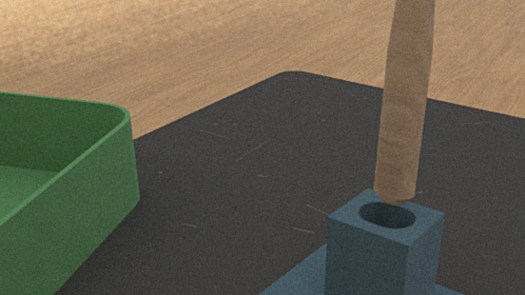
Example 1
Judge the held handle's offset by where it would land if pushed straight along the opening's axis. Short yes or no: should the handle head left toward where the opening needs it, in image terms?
Yes
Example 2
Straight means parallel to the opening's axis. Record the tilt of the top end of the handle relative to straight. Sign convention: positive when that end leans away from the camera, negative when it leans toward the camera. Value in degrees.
3°
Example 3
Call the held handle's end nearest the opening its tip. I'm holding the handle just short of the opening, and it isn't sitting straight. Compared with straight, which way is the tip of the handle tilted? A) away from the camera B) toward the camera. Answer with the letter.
B
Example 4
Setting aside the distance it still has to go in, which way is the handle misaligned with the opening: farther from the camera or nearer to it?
Farther
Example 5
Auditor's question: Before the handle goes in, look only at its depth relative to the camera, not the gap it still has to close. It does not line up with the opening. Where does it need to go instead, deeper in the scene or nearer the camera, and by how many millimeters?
Nearer the camera, 4.6 mm
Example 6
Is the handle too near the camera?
No
